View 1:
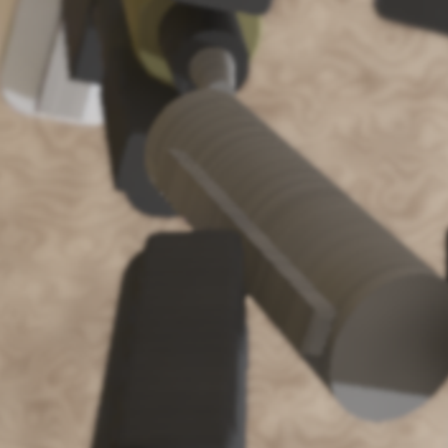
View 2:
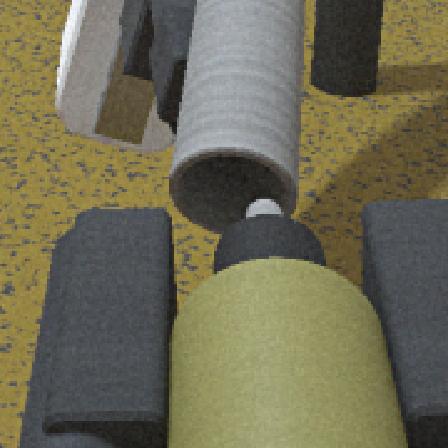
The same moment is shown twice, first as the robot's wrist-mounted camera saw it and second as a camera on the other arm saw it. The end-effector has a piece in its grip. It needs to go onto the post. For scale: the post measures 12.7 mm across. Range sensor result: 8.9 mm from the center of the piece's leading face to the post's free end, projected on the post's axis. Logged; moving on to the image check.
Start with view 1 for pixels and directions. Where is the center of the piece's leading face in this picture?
[199, 144]
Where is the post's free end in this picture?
[220, 94]
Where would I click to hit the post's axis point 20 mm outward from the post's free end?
[248, 170]
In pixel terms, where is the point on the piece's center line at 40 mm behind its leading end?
[364, 312]
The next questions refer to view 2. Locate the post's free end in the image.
[264, 214]
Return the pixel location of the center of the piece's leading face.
[232, 194]
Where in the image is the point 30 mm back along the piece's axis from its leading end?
[248, 25]
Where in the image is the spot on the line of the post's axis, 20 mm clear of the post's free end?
[255, 117]
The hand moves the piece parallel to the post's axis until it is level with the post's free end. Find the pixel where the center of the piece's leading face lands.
[235, 241]
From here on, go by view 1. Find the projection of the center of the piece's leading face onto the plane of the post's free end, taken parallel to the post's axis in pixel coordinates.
[189, 111]
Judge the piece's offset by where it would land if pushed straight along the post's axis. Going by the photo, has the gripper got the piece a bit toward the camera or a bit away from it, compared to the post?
A bit away from the camera, 1 mm.
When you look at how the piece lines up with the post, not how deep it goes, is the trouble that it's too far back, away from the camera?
Yes
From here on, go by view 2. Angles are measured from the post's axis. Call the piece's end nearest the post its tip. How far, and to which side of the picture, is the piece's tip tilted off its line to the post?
7° to the left
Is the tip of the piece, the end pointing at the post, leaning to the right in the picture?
No
